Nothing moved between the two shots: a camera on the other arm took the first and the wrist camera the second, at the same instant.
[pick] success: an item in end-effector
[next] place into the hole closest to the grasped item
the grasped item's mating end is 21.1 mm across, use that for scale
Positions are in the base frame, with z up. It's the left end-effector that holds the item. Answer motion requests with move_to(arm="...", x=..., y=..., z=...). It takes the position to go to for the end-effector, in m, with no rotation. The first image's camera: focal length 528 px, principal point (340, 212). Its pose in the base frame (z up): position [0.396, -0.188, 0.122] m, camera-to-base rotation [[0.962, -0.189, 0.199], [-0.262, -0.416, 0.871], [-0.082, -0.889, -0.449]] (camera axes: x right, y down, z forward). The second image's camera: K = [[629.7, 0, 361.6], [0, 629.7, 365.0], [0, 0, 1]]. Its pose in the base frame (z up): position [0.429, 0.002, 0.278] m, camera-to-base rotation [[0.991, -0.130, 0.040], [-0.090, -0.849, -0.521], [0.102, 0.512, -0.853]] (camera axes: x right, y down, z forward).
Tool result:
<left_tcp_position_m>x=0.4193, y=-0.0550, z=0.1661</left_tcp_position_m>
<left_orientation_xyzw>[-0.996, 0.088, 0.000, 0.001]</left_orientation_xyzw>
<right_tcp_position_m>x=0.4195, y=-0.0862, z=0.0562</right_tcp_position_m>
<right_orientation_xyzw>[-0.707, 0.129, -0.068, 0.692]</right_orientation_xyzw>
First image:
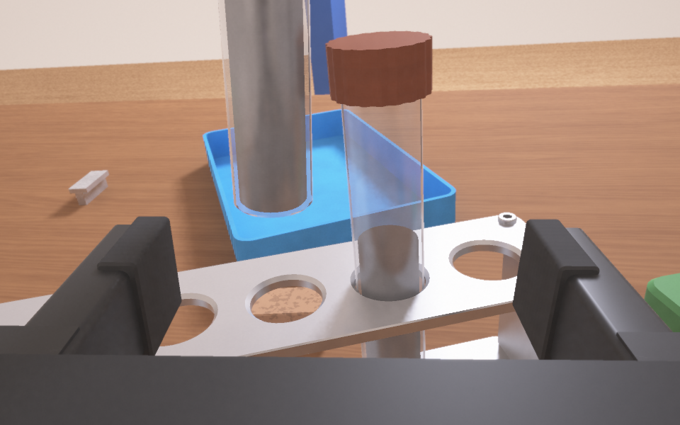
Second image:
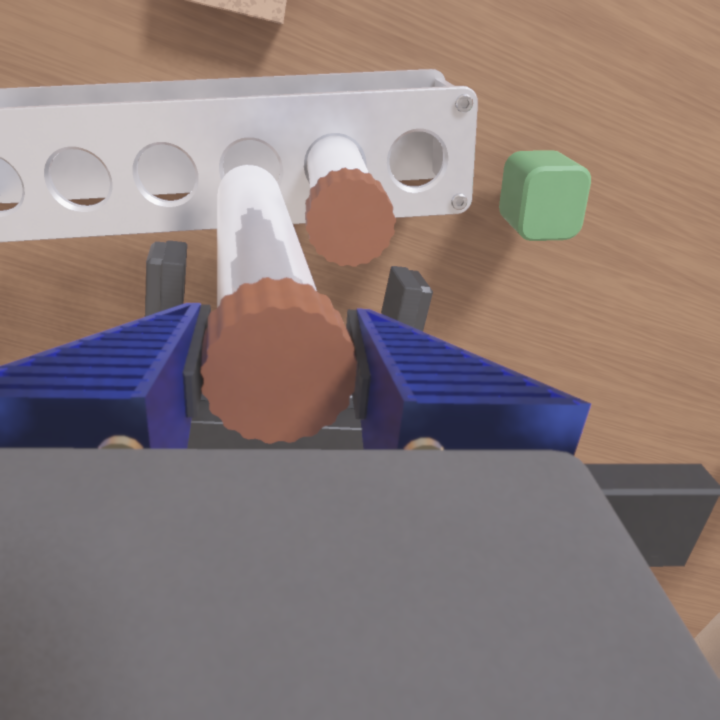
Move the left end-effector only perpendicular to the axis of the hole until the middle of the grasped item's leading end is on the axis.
move_to(arm="left", x=0.4187, y=-0.0539, z=0.1661)

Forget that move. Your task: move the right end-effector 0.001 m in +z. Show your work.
Now at x=0.4195, y=-0.0862, z=0.0562
Move by x=0.0000, y=0.0000, z=0.0010
x: 0.4195 + 0.0000 = 0.4195
y: -0.0862 + 0.0000 = -0.0862
z: 0.0562 + 0.0010 = 0.0572
Final answer: move_to(arm="right", x=0.4195, y=-0.0862, z=0.0572)
